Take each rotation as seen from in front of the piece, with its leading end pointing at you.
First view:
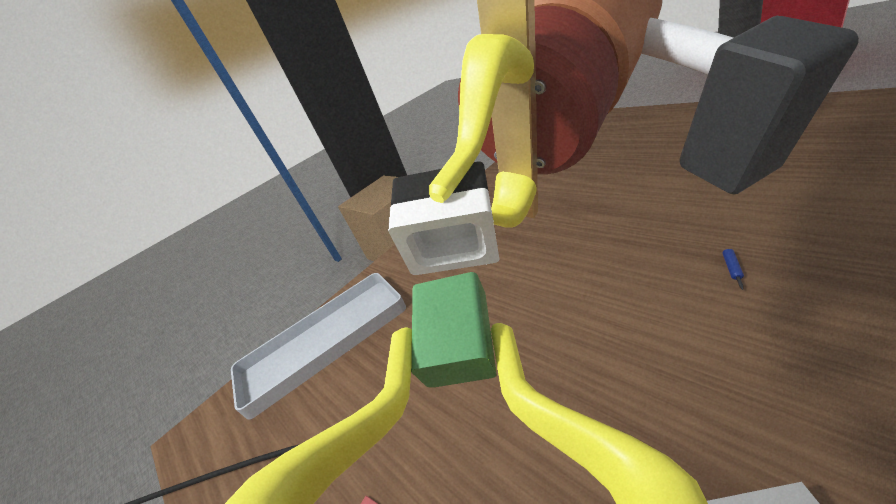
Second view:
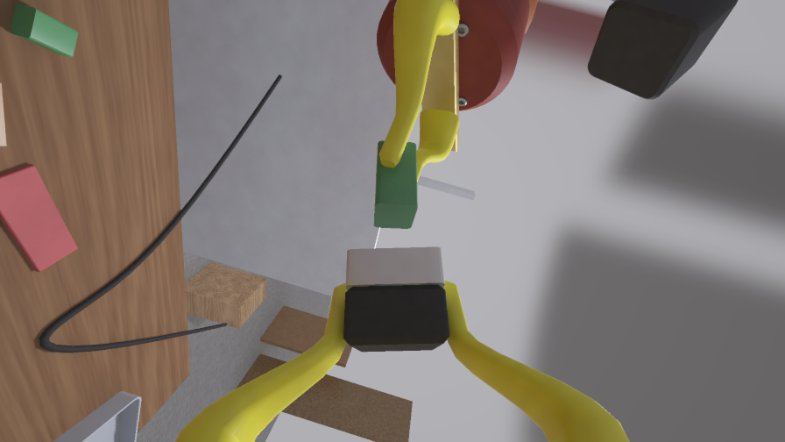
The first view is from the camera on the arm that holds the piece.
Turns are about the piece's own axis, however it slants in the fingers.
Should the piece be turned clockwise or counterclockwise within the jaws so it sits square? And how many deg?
counterclockwise, 16°
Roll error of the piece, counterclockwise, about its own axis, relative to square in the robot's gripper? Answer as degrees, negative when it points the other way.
-16
